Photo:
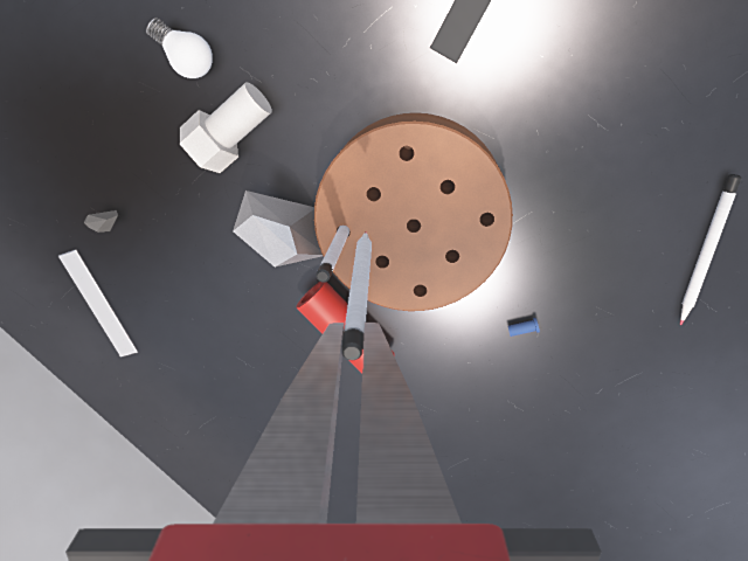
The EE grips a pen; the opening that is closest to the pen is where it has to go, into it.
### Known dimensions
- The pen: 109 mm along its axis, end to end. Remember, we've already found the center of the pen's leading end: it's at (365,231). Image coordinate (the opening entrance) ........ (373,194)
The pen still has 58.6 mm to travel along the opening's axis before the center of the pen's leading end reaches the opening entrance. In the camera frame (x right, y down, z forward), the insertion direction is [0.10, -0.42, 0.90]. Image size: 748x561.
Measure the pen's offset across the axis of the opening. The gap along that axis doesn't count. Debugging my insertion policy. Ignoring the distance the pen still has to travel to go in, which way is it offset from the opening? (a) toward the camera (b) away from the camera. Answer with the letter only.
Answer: b
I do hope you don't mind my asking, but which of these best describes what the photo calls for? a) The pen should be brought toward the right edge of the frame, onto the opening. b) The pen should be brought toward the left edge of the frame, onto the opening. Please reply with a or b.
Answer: b
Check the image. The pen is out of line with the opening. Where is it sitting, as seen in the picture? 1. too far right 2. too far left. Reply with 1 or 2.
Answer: 1
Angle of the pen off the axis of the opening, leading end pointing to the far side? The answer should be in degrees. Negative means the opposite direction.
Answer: -1
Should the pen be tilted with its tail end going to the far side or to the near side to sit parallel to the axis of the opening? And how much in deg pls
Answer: 1° to the near side
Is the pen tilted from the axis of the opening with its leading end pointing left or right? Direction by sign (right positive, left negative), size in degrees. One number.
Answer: -5
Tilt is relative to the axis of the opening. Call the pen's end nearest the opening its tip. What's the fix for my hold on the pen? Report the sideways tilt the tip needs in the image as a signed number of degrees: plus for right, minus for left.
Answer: 5°
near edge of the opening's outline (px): (376,187)
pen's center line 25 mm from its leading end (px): (363,251)
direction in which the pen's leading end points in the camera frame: [0.03, -0.47, 0.88]
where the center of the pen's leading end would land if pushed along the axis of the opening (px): (376,200)
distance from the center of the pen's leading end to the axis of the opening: 0.4 cm
